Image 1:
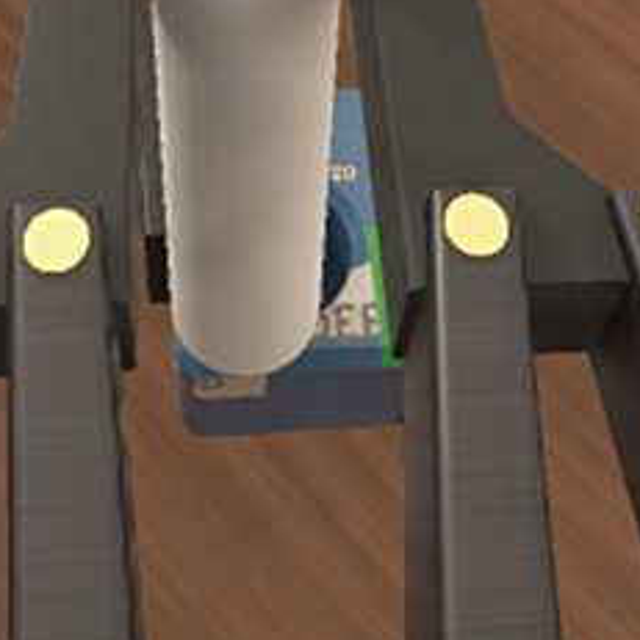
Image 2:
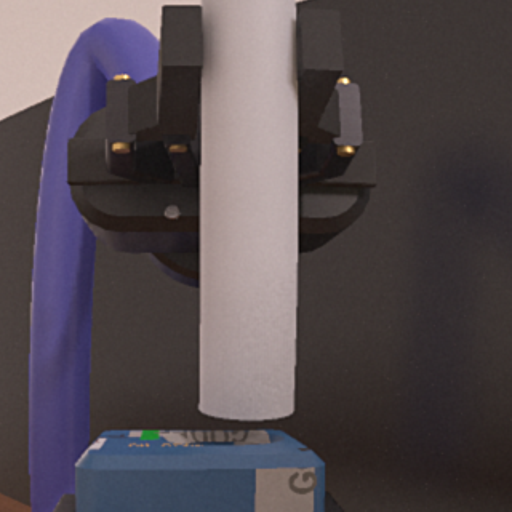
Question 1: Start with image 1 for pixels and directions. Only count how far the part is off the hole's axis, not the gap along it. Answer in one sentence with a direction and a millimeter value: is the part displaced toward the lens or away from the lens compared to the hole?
It is displaced 10.9 mm toward the lens.
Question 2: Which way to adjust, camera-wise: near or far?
Far.
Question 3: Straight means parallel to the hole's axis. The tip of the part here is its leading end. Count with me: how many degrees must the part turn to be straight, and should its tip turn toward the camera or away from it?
8.1 degrees, away from the camera.
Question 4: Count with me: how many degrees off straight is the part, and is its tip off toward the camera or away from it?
8.1 degrees, toward the camera.
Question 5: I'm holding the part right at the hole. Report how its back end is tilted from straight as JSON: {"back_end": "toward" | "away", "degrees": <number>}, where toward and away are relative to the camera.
{"back_end": "away", "degrees": 8.1}
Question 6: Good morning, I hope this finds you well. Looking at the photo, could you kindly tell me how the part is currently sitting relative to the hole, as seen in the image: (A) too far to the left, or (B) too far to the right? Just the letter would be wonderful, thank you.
A
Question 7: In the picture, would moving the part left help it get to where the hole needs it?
No
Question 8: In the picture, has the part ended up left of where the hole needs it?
Yes
